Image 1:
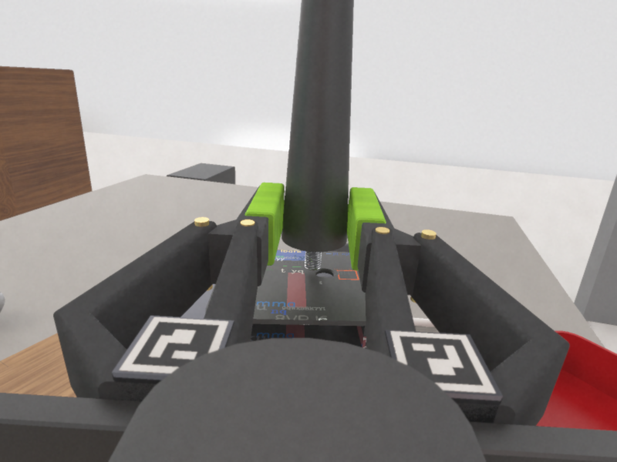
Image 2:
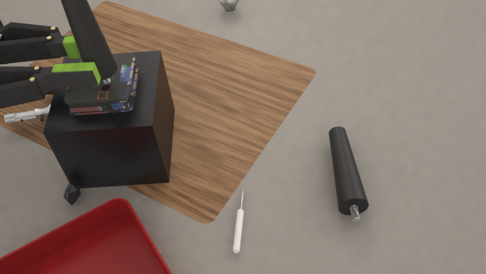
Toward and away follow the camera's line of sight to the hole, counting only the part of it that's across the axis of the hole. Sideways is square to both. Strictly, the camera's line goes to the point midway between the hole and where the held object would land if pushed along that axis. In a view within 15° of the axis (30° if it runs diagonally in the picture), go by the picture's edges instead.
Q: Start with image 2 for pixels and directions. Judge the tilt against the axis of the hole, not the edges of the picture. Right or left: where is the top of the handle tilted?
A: left
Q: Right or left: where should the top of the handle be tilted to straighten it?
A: right
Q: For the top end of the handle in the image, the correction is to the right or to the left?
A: right
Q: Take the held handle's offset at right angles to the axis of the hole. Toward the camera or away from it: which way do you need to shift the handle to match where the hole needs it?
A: Toward
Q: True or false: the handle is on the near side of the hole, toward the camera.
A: False
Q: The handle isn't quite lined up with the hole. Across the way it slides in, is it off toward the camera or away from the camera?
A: away
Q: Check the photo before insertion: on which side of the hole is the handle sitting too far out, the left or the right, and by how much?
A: The right, 3 mm
